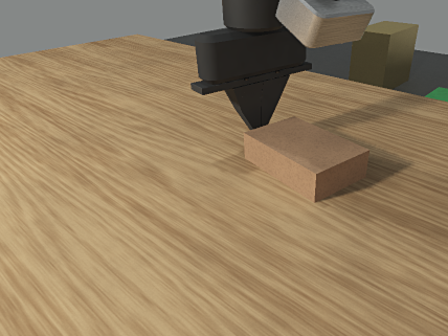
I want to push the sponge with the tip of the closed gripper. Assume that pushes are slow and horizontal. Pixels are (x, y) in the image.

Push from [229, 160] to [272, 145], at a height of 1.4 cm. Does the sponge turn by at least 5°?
Yes
